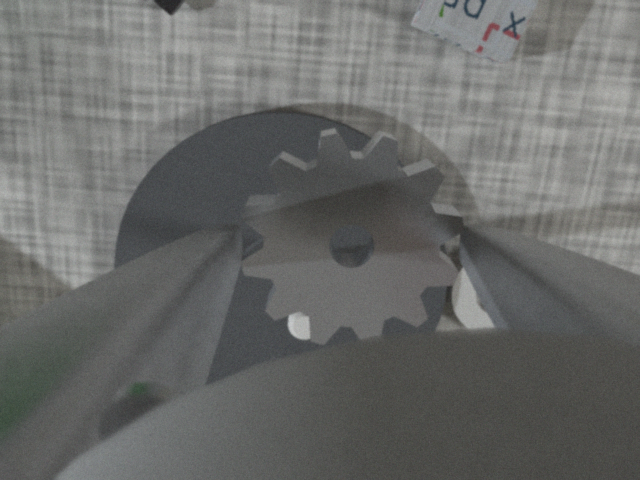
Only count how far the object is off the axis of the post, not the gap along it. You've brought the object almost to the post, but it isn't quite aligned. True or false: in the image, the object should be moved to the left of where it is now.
True

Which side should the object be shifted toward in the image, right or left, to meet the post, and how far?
Left, 12.6 mm

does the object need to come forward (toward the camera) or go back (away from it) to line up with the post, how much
back, 29.0 mm

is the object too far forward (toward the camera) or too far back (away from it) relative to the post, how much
too far forward, 29.0 mm
